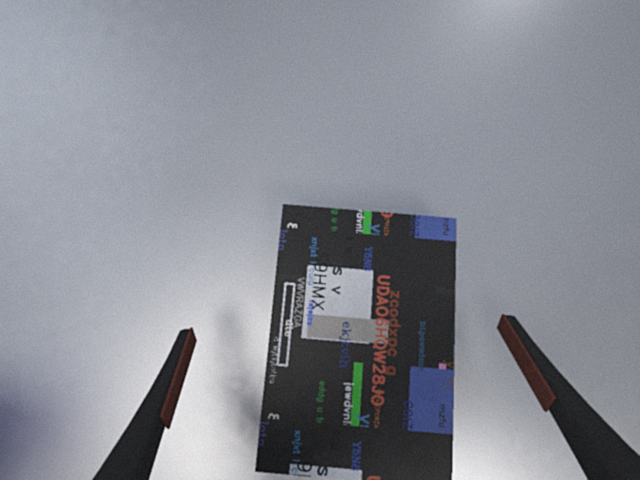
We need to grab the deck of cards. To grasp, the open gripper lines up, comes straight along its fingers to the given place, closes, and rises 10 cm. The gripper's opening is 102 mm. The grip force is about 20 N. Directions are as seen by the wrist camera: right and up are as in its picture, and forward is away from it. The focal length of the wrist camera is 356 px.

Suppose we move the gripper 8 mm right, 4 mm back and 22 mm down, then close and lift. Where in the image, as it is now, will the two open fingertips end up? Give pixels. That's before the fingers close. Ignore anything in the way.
[214, 407] and [529, 392]

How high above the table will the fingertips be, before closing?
26 mm

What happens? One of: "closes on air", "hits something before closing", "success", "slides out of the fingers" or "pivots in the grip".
closes on air

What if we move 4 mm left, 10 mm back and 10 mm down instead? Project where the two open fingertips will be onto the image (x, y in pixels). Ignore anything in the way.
[171, 375] and [501, 360]

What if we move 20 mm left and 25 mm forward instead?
[167, 317] and [418, 306]

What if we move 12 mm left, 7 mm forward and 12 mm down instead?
[169, 362] and [455, 350]

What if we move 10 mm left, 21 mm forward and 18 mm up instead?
[188, 272] and [447, 262]
